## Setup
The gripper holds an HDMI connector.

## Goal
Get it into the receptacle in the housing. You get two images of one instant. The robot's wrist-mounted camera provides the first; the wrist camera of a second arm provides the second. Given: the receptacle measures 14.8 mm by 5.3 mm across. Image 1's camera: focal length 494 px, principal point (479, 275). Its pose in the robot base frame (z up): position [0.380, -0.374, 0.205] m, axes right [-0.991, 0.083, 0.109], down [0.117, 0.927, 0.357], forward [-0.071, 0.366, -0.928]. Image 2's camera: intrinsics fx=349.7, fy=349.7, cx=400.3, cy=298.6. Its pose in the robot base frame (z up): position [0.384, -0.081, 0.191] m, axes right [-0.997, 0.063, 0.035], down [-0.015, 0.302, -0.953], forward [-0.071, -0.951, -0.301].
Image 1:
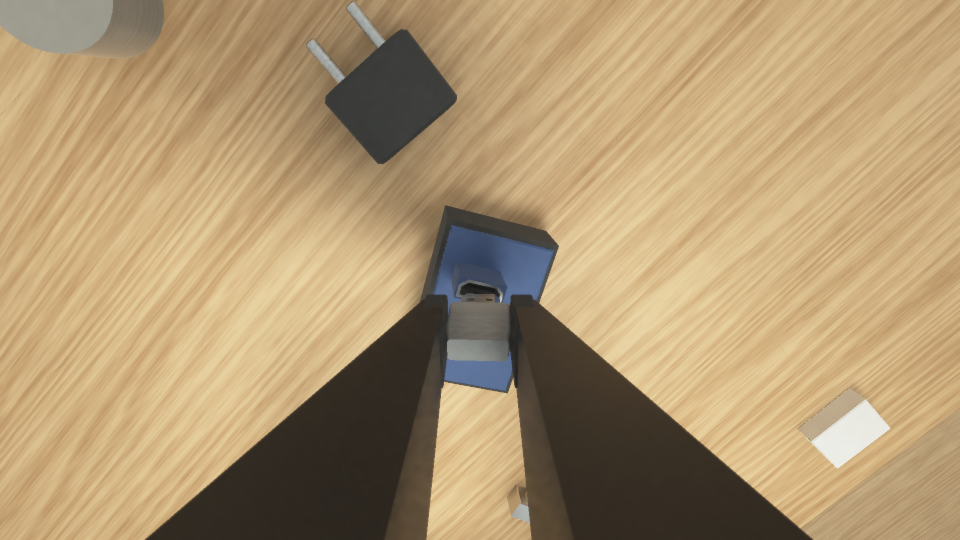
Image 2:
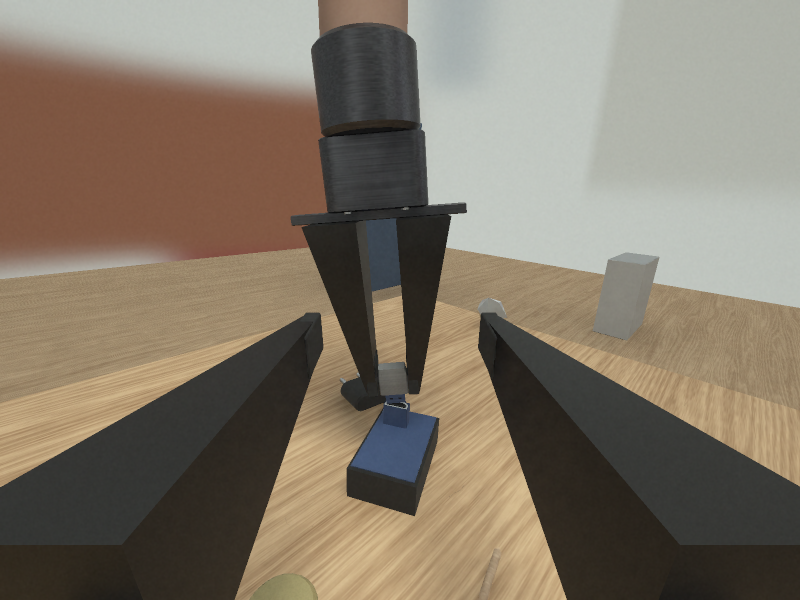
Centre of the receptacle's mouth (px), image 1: (480, 292)
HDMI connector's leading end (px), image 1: (480, 299)
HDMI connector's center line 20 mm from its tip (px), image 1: (478, 330)
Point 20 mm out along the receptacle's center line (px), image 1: (487, 315)
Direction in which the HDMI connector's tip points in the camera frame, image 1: [0.03, -0.46, 0.89]
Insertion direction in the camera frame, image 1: [-0.11, -0.36, 0.93]
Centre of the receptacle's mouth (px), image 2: (396, 404)
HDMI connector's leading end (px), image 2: (396, 401)
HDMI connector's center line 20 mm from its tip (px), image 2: (393, 378)
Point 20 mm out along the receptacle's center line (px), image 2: (397, 380)
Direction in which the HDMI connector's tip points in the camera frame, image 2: [0.11, 0.91, 0.40]
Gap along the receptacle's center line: 3.4 mm
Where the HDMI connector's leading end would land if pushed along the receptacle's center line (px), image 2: (396, 405)
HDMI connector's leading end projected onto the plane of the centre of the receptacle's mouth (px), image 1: (479, 295)

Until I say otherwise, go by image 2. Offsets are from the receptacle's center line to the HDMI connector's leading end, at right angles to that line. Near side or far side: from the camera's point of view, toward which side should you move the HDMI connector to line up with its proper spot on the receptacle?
Far side

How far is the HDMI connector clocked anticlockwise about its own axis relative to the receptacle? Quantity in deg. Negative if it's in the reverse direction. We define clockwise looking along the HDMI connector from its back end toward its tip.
15.8

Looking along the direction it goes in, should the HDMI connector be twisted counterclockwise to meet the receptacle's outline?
No.

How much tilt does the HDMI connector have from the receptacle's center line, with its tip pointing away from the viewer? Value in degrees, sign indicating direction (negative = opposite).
6.5

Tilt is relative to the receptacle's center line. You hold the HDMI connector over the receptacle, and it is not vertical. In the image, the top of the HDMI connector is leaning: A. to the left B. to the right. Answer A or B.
A

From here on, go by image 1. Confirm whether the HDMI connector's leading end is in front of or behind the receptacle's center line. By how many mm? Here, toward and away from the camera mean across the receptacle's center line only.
1.1 mm behind
